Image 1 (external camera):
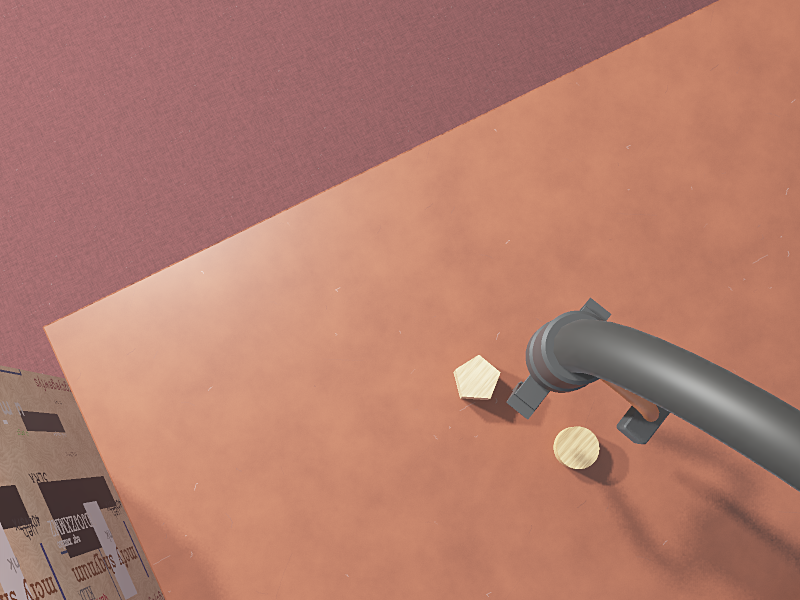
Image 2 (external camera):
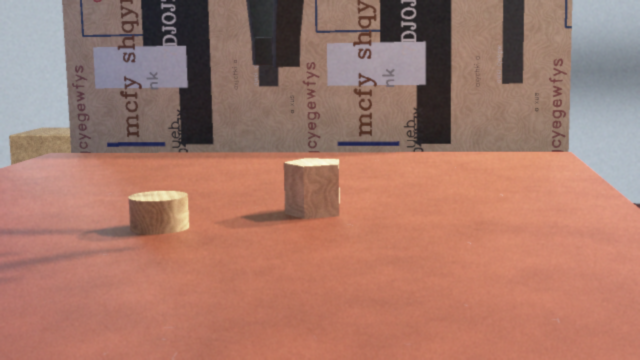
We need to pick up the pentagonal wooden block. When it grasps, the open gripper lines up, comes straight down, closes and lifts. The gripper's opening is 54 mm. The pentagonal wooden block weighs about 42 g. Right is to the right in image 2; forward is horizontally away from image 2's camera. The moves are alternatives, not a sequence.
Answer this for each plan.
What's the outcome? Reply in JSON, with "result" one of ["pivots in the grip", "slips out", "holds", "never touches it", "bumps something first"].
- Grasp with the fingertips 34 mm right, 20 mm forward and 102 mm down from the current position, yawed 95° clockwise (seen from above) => {"result": "never touches it"}
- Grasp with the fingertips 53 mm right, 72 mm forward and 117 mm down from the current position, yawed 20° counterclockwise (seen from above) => {"result": "slips out"}
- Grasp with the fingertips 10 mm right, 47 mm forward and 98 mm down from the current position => {"result": "holds"}
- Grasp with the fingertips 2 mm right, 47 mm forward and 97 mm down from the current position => {"result": "slips out"}
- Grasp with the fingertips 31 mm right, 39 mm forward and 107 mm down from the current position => {"result": "bumps something first"}
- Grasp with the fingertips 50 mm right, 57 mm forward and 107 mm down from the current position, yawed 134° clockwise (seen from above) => {"result": "bumps something first"}
